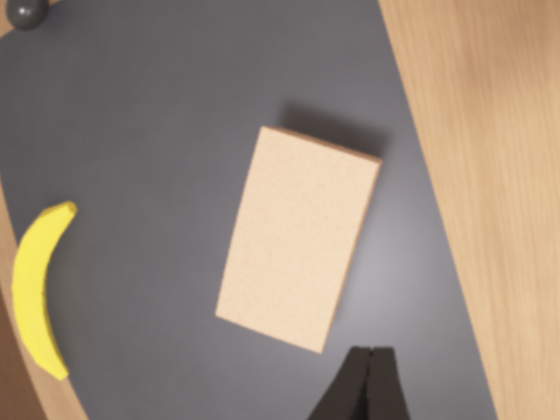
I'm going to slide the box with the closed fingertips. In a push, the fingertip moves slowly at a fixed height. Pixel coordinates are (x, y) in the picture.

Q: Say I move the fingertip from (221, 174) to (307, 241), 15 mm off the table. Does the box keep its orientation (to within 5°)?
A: Yes

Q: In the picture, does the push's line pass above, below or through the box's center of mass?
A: Through it

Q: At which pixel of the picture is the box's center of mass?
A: (297, 237)

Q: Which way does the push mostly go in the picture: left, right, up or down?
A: right
